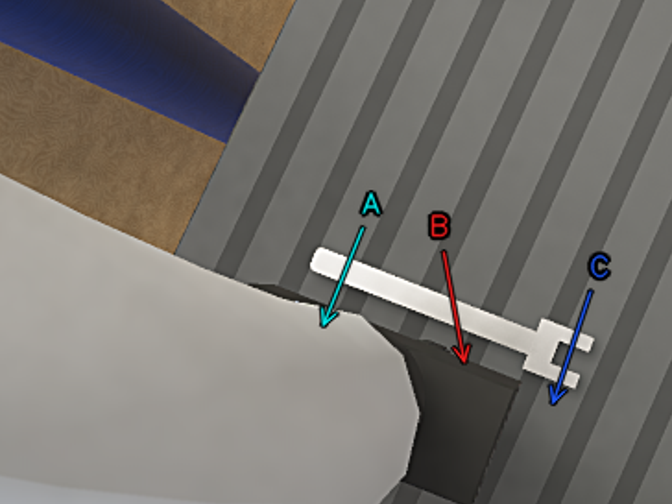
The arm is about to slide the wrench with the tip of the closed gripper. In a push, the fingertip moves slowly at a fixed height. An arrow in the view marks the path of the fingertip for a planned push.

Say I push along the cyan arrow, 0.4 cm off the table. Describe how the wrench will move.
It slides, and turns counterclockwise by about 25° (seen from above).
